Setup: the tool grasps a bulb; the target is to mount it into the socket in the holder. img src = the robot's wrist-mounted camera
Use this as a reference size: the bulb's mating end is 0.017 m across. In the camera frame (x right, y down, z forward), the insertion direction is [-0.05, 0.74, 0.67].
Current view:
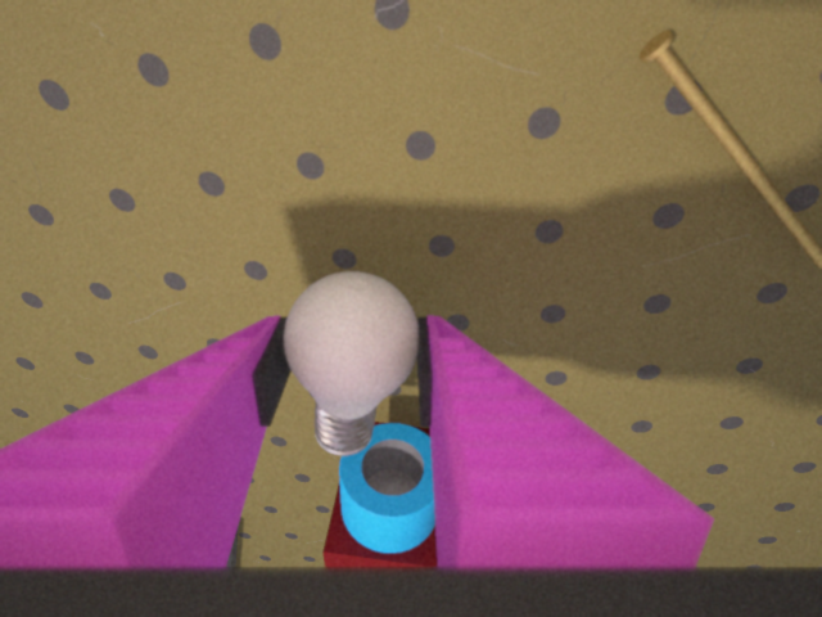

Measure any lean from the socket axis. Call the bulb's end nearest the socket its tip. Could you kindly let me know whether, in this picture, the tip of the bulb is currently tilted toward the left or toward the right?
The tip is tilted toward the left.
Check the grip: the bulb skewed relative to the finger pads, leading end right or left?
Left
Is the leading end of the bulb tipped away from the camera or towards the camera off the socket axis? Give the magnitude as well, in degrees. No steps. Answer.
2 degrees towards
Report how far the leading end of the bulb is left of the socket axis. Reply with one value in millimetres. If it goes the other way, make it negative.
14.3
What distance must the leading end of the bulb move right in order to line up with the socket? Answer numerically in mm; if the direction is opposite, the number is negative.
14.3
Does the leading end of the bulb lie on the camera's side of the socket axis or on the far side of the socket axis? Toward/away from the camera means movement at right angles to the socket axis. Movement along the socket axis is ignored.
Far side
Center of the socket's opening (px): [392, 466]
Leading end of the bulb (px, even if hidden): [343, 432]
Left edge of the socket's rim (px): [361, 466]
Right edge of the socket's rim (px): [424, 465]
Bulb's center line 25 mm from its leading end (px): [349, 372]
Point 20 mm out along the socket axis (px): [395, 425]
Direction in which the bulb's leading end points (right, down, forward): [-0.13, 0.76, 0.64]
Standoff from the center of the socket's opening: 8.9 mm
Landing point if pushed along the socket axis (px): [344, 449]
